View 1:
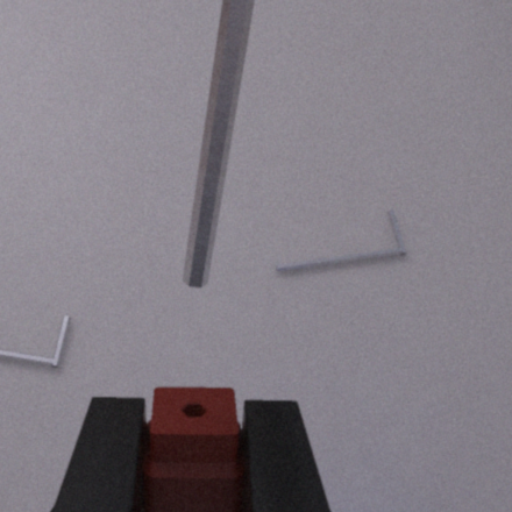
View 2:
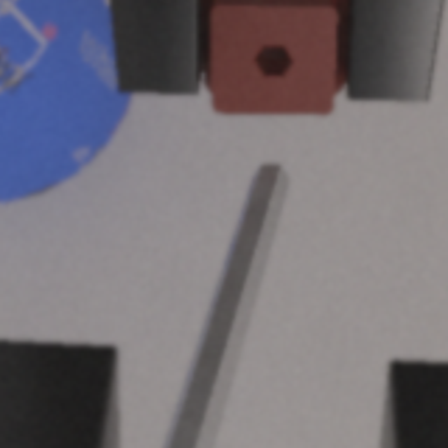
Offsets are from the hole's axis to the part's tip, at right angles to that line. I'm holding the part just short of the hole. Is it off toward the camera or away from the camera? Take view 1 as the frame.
It's off away from the camera.
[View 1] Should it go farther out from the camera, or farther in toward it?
Farther in toward the camera, 3.6 mm.
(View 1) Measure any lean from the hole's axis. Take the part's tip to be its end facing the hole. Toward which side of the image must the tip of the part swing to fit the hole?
Right
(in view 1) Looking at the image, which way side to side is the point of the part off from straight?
Left
